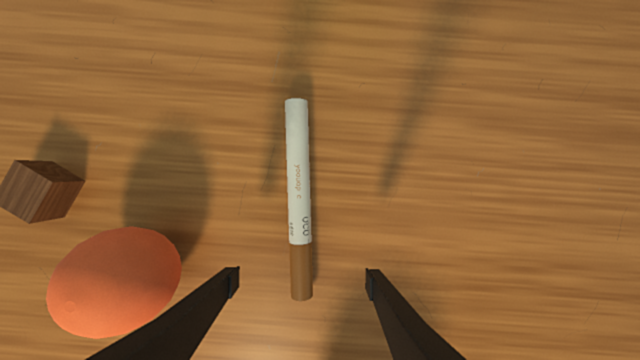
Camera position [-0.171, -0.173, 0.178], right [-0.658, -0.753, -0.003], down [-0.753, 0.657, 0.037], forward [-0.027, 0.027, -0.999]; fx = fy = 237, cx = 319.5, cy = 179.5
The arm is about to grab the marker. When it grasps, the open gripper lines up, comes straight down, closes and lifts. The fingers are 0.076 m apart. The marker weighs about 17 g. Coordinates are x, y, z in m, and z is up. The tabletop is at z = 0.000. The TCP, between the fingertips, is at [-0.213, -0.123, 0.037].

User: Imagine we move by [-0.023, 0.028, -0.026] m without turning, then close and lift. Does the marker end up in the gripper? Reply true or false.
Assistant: false

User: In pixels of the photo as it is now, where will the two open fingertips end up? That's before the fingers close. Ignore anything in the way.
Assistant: [243, 309] and [349, 311]
